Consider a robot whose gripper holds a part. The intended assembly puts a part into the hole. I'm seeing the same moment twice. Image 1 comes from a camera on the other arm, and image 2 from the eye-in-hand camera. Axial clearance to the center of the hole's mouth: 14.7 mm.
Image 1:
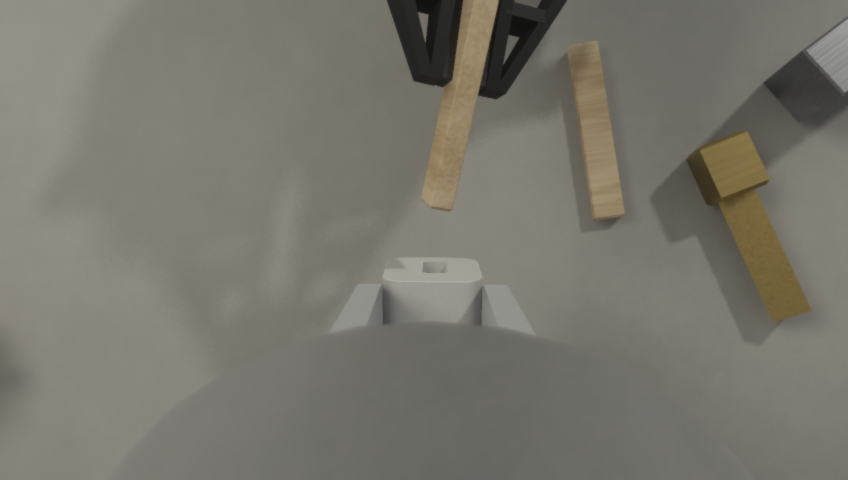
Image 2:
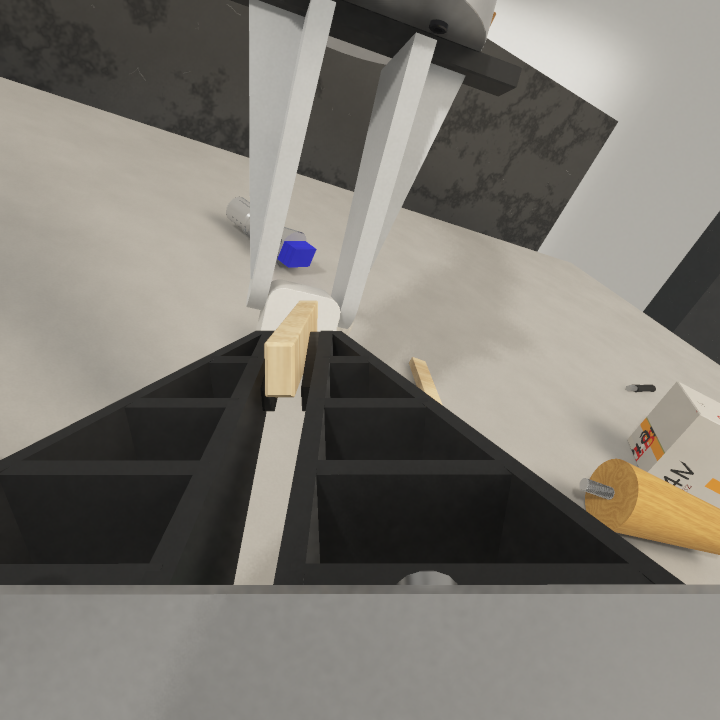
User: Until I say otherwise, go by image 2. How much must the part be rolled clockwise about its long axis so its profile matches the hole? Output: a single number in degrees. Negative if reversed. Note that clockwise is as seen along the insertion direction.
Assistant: 13
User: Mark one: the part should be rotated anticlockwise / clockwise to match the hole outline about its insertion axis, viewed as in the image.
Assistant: clockwise
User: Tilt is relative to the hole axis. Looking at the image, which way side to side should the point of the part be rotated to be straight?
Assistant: Left
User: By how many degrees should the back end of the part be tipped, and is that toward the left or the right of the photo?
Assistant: 11°, toward the right.
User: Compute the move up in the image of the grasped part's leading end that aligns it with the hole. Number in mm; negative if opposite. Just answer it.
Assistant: -7.3
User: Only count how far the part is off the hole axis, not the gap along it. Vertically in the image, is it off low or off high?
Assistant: High
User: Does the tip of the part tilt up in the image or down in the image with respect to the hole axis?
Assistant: Down
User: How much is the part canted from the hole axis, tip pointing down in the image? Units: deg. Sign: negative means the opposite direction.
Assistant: 3
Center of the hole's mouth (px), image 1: x=435, y=267
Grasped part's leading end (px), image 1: x=435, y=206
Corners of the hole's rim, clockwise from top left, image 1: x=423, y=261, x=447, y=262, x=448, y=272, x=422, y=272
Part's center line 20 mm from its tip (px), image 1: x=457, y=107
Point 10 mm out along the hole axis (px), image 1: x=435, y=222
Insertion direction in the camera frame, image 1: [0.00, 0.98, 0.20]
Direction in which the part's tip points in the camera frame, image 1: [-0.20, 0.96, 0.21]
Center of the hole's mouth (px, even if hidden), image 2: x=296, y=333
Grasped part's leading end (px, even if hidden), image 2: x=308, y=317
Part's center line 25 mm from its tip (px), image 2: x=298, y=336
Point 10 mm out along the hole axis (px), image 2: x=299, y=341
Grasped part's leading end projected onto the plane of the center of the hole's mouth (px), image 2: x=302, y=306
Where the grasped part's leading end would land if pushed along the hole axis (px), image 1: x=435, y=276
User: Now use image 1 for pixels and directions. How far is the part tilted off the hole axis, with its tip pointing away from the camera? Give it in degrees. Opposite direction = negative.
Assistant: 0
